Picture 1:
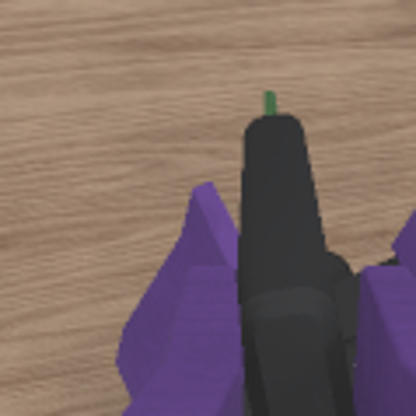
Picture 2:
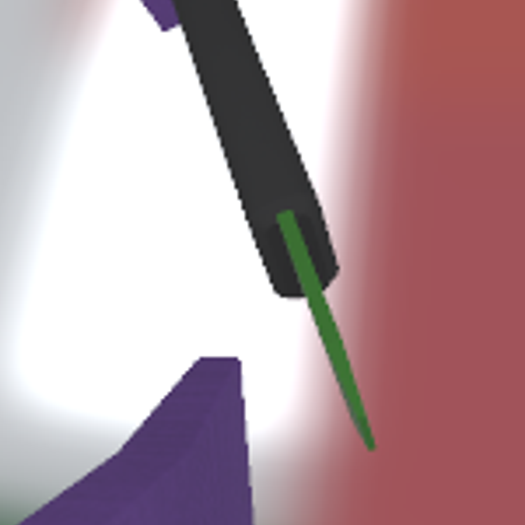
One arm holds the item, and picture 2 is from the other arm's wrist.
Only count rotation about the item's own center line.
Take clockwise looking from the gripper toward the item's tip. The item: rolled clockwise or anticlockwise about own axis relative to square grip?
anticlockwise

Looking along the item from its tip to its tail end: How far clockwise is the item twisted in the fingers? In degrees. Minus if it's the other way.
11.8

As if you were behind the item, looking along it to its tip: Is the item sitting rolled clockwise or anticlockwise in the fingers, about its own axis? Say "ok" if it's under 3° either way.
anticlockwise

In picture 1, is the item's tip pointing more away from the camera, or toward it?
away

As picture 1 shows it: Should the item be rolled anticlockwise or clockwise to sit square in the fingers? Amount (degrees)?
11.8° clockwise
